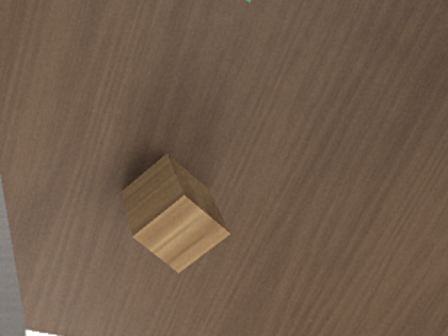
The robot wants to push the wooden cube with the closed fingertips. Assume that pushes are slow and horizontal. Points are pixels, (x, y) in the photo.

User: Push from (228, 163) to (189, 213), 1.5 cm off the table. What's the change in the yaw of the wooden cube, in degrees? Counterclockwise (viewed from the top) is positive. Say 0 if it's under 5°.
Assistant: -36
